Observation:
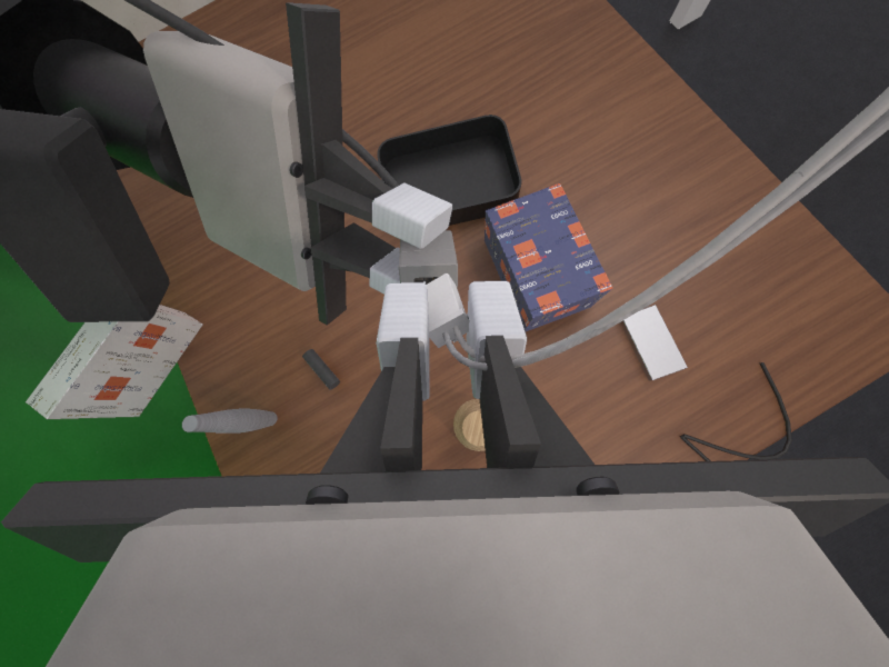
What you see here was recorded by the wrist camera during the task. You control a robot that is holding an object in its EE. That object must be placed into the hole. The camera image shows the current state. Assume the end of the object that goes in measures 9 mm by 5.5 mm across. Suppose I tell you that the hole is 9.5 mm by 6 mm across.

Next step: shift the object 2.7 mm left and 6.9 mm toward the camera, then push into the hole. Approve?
No. That move goes the wrong way. Tilt the object's back end 5.9° left, pivoting on its leading end. Roll it 29.1° clockwise, as seen from its back end. Move the object 2.7 mm left and 6.9 mm away from the camera. Then guide it straight in.
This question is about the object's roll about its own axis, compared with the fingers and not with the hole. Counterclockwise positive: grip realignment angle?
-29.2°
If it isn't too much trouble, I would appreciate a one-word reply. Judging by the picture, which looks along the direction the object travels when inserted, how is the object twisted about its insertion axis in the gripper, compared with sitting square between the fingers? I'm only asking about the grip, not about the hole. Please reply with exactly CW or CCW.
CCW
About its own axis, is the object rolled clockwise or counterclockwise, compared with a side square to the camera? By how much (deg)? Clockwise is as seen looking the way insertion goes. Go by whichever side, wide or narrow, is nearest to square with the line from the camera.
16.8° counterclockwise
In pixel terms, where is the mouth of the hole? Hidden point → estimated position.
(429, 285)
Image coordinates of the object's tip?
(438, 286)
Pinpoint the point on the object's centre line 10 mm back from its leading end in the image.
(443, 307)
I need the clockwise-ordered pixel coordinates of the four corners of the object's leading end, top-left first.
(419, 287), (447, 271), (456, 285), (429, 300)
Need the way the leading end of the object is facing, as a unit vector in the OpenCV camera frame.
[-0.17, -0.65, 0.74]
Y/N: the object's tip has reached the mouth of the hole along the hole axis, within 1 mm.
no
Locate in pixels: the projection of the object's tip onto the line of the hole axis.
(430, 306)
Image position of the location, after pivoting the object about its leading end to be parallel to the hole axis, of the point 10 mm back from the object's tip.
(440, 307)
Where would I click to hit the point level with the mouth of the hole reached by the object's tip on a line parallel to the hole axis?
(436, 265)
